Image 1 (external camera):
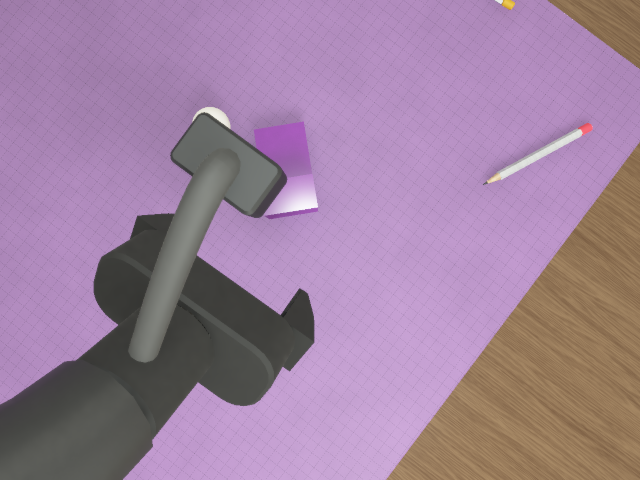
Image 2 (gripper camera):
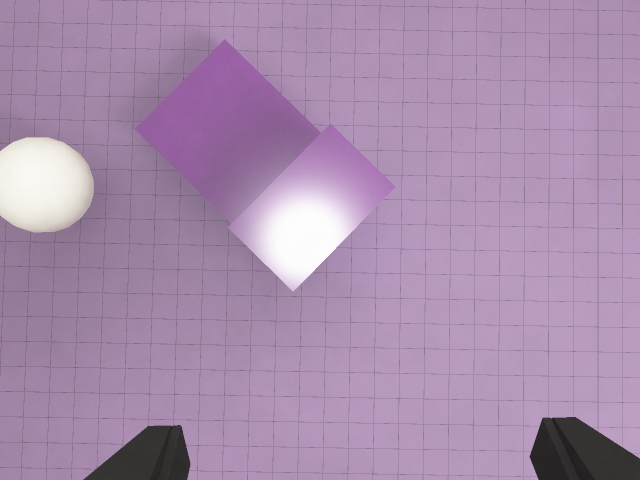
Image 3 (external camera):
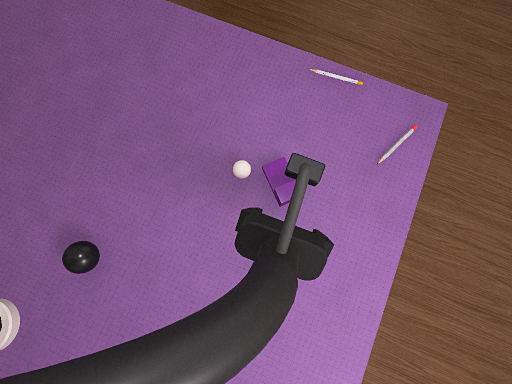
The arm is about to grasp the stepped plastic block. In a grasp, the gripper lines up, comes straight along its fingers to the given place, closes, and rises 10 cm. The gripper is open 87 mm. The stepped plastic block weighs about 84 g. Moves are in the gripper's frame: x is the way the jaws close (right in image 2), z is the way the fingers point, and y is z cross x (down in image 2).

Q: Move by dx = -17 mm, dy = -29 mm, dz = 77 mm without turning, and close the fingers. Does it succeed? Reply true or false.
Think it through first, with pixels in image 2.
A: Open fingertips: (169, 196) and (424, 191)
Their height above the table: 31 mm
Way in: clear.
The fingers overlap it by 14 mm from their tips.
Width at the pads: 55 mm
Once gripped, the pads press on it head-on.
Weight: about 84 g
Center of mass: (279, 181)
The pads can hold that.
Answer: true

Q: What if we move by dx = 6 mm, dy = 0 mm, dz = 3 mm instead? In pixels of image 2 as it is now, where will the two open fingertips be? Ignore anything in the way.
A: (210, 433) and (552, 425)

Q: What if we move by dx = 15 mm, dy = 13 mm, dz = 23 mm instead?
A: (258, 404) and (548, 398)

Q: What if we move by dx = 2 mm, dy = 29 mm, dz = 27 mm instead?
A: (221, 428) and (491, 422)

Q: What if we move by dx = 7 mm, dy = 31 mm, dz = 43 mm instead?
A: (243, 393) and (491, 388)

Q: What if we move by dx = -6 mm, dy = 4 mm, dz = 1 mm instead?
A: (167, 452) and (508, 445)
